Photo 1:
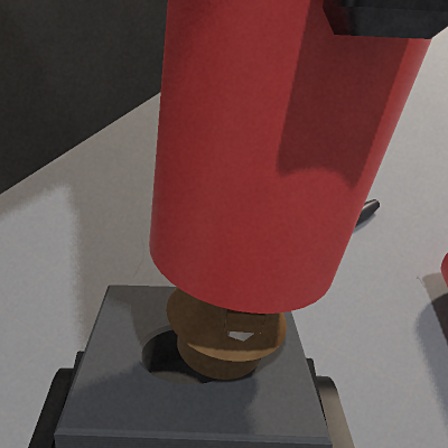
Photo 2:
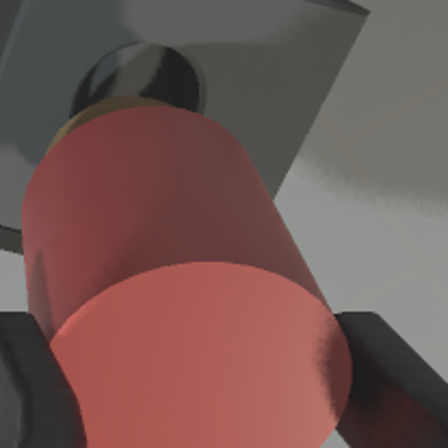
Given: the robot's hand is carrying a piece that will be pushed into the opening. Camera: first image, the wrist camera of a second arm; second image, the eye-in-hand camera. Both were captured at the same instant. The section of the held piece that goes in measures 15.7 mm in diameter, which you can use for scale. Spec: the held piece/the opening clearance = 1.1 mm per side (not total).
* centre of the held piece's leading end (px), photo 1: (218, 348)
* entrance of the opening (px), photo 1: (188, 350)
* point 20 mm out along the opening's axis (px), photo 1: (190, 254)
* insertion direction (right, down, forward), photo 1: [-0.01, 0.89, 0.46]
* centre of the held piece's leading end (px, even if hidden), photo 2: (118, 144)
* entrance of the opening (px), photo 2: (138, 107)
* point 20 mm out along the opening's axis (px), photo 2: (189, 155)
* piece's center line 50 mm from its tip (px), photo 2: (169, 325)
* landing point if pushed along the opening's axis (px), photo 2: (114, 140)
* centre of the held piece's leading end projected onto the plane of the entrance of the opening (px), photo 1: (218, 355)

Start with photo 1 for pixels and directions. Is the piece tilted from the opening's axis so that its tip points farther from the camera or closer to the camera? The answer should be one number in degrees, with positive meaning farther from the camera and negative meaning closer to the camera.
9

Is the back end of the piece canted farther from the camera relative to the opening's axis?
no

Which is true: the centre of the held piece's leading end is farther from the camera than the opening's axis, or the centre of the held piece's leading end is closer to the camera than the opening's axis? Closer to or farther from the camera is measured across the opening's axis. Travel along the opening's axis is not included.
closer

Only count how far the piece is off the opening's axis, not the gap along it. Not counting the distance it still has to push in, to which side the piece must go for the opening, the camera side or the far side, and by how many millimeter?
To the far side, 1 mm.

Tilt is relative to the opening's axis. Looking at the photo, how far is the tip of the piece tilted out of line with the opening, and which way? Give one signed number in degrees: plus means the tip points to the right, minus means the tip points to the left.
-7°

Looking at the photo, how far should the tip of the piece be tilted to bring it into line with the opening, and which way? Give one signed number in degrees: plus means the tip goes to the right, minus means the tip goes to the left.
7°

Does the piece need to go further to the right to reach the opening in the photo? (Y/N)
N
